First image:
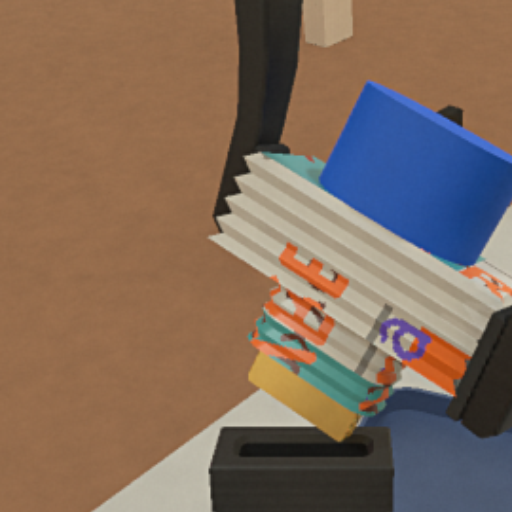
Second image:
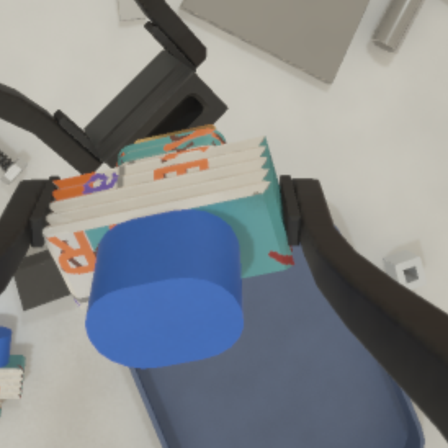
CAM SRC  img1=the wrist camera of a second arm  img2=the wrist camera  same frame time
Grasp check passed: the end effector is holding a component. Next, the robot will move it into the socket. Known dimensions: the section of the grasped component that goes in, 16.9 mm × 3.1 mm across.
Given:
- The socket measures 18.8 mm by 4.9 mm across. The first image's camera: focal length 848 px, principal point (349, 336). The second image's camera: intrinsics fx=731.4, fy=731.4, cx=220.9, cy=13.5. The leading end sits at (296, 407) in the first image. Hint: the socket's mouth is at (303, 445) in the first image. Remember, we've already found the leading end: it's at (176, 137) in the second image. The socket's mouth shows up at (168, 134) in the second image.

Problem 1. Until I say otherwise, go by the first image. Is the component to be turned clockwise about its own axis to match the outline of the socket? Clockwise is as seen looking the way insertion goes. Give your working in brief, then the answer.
Across its leading end, its midline runs from (251, 377) to (343, 439)
Matched to the socket, that would run from (245, 384) to (347, 430)
So it's rolled about 24° clockwise
Answer: no
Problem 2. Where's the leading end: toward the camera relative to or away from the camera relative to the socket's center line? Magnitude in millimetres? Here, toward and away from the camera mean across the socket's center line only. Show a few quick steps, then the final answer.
The first image: leading end at (296, 407), socket at (303, 445)
The second image: leading end at (176, 137), socket at (168, 134)
Let g be the gap along the axis, d the offset away from the first image's camera, and s the offset to the right in the first image
s ≈ -0.8 mm
In the first image it looks 5.3 mm out along the axis: 0.87 g + 0.49 d = 5.3
In the second image it looks 1.4 mm out along the axis: 0.43 g + 0.9 d + 0.09 s = 1.4
Solving: g = 7.1 mm, d = -1.7 mm
Answer: toward, 1.7 mm
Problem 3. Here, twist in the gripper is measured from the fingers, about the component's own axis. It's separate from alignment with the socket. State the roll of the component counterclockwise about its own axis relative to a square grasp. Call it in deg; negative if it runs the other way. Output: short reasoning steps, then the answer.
Across its leading end, its midline runs from (251, 377) to (343, 439)
Square in the fingers, that would run from (259, 375) to (336, 442)
So it's rolled about 15° counterclockwise
Answer: 15
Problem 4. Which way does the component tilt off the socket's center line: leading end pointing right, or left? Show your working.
Leading end at (296, 407)
30 mm back along its center line: (396, 222)
If it were straight, that would be at (291, 199)
The difference has a component of 104.7 px right
At about 7.71 px/mm, that's 104.7 / 7.71 = 13.6 mm
Its rear end leans asin(13.6 / 30) = 27° that way, so its leading end points left
Answer: left
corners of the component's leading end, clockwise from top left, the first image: (247, 379), (256, 375), (346, 436), (339, 442)
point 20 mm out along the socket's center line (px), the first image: (300, 318)
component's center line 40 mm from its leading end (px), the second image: (165, 302)
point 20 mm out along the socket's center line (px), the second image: (200, 168)
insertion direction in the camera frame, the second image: [-0.36, -0.16, 0.92]
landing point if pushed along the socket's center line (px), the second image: (165, 127)
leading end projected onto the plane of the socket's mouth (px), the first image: (298, 451)
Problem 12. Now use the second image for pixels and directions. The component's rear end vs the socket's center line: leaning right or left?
left
